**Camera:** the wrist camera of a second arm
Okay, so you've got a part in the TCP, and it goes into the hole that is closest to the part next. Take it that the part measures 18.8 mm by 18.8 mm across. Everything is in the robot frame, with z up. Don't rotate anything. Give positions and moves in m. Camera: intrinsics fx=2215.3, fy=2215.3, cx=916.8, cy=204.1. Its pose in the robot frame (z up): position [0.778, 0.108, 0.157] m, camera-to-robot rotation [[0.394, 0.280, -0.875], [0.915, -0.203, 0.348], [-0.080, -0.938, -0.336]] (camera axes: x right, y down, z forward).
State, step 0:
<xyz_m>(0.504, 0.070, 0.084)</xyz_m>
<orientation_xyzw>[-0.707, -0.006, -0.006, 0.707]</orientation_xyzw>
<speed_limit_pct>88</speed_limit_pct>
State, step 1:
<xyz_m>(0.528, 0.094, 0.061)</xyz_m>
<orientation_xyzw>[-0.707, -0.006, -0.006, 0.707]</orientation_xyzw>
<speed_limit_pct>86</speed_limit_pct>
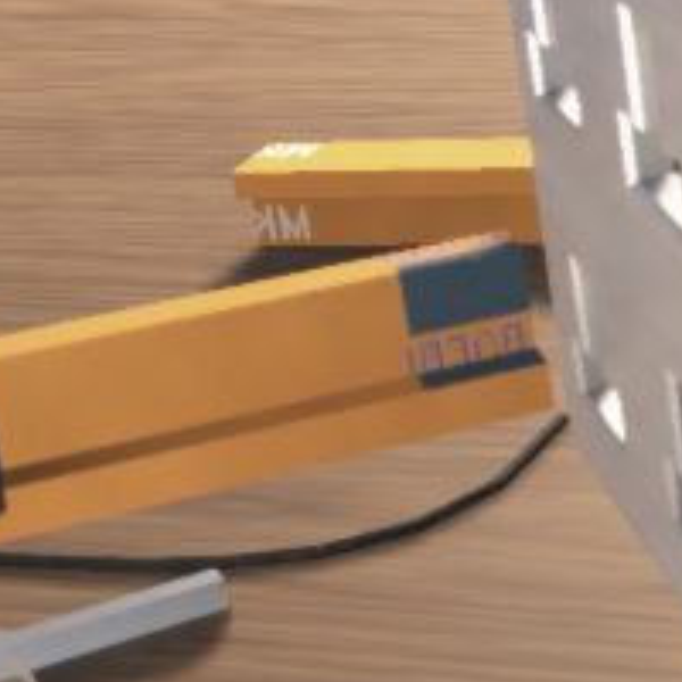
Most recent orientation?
[-0.707, -0.006, -0.006, 0.707]
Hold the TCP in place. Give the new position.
(0.528, 0.094, 0.061)
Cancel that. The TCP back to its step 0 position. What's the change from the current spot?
(-0.024, -0.024, 0.023)
